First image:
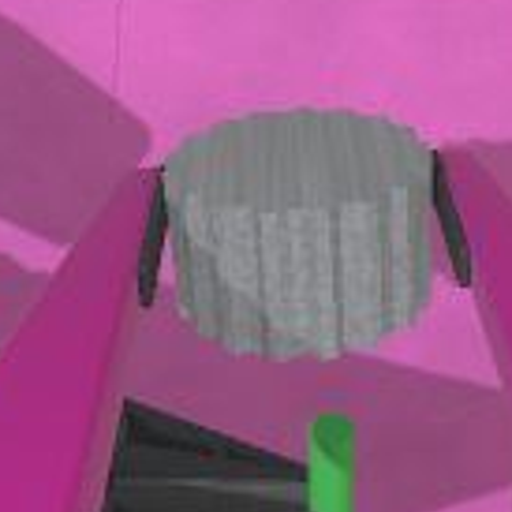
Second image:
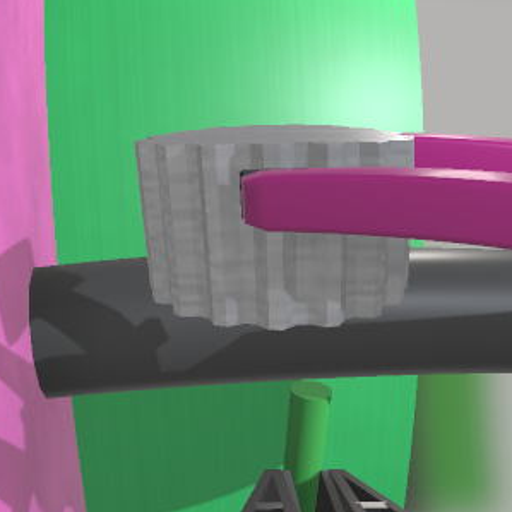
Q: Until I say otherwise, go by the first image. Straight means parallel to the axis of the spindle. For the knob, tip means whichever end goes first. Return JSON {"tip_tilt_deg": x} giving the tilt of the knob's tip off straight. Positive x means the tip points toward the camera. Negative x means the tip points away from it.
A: {"tip_tilt_deg": 4}

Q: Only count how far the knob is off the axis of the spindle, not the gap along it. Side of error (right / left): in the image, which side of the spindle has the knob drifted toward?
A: Left

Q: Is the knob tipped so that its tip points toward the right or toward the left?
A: Its tip points toward the right.

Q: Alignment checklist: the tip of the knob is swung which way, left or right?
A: right

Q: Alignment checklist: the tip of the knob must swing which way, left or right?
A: left

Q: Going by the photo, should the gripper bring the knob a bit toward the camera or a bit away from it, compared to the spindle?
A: A bit toward the camera, 6.3 mm.

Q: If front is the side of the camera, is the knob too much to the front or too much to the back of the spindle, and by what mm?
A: Too much to the back, 6.3 mm.

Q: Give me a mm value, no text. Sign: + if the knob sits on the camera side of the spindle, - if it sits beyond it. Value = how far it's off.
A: -6.3
